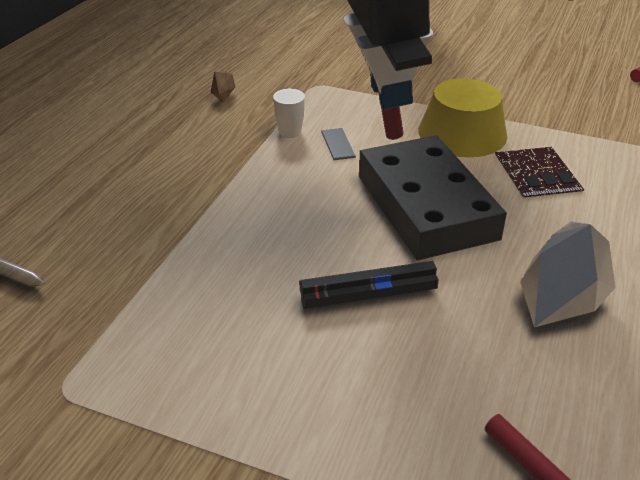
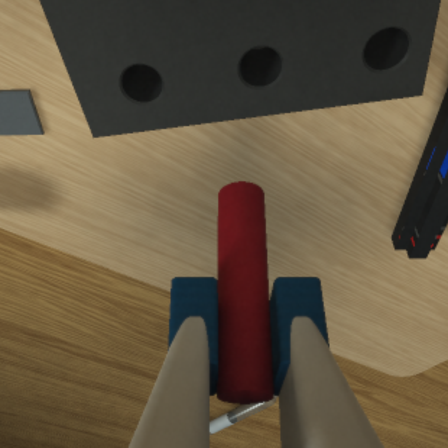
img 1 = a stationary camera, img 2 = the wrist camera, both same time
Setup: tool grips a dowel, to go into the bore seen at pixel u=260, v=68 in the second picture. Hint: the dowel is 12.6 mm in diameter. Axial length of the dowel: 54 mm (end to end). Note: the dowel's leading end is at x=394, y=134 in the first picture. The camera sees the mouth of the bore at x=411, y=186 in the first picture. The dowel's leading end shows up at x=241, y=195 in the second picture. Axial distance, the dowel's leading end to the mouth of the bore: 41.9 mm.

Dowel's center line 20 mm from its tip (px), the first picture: x=390, y=110
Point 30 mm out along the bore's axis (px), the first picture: x=414, y=152
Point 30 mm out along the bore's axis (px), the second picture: x=267, y=127
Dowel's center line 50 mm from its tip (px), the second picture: x=245, y=377
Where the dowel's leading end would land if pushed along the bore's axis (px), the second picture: x=236, y=107
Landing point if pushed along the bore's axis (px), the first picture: x=391, y=183
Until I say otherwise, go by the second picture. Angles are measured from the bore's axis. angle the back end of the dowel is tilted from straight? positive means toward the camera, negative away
-11°
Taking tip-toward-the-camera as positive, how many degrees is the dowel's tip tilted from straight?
11 degrees
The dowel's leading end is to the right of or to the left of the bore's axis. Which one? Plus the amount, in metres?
Left, 0.009 m
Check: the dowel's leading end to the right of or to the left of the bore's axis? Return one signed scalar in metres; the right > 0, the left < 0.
-0.009
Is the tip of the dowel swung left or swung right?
It's swung right.
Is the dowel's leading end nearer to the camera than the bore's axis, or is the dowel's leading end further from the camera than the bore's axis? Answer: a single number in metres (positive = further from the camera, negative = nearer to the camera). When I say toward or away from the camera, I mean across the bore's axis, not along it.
0.012
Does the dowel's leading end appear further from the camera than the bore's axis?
Yes
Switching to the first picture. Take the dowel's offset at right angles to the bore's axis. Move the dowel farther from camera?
No
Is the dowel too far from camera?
Yes
